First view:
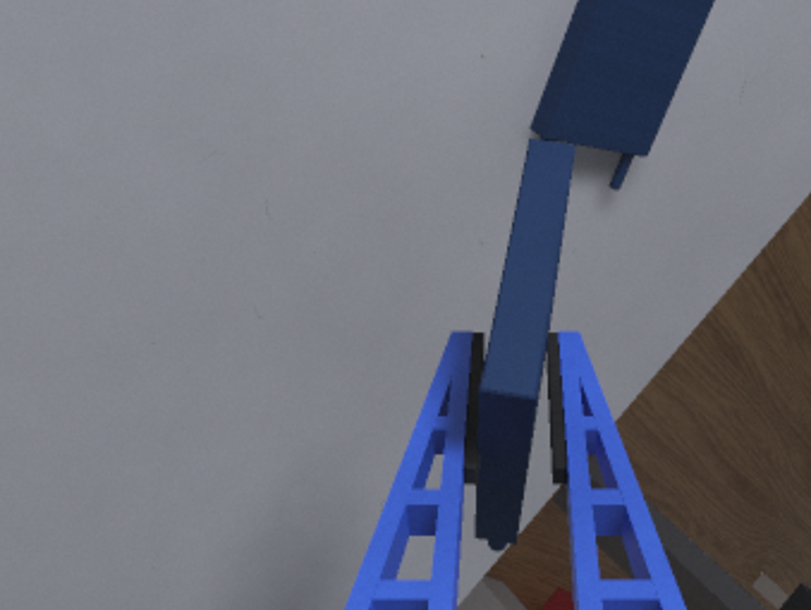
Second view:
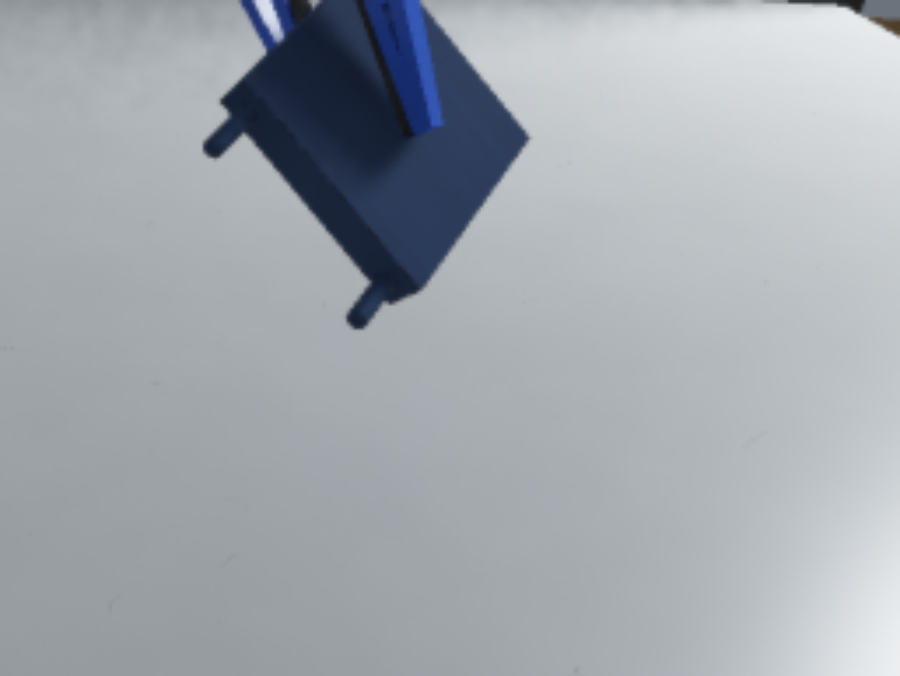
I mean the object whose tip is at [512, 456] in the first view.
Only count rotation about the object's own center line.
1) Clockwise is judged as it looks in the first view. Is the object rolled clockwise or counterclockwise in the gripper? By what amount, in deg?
Clockwise, 9 deg

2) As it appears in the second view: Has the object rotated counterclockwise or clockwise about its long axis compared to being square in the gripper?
Counterclockwise

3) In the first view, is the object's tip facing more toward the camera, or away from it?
Away

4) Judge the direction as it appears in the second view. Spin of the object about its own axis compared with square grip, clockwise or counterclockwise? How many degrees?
Counterclockwise, 9 deg

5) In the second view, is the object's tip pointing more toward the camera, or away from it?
Toward
